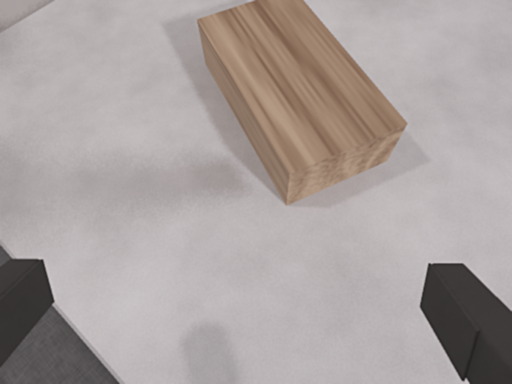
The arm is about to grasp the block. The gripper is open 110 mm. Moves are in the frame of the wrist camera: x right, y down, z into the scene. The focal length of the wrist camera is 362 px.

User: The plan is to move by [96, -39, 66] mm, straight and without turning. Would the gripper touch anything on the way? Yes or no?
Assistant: Yes

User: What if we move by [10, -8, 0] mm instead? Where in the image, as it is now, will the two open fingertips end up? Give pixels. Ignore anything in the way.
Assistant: [83, 254] and [458, 258]

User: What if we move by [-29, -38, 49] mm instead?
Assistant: [46, 165] and [301, 166]

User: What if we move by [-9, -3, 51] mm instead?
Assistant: [95, 245] and [347, 248]

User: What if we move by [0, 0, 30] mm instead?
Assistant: [94, 261] and [386, 264]

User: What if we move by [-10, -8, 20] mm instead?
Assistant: [52, 244] and [366, 247]

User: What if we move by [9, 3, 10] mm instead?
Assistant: [95, 282] and [436, 286]
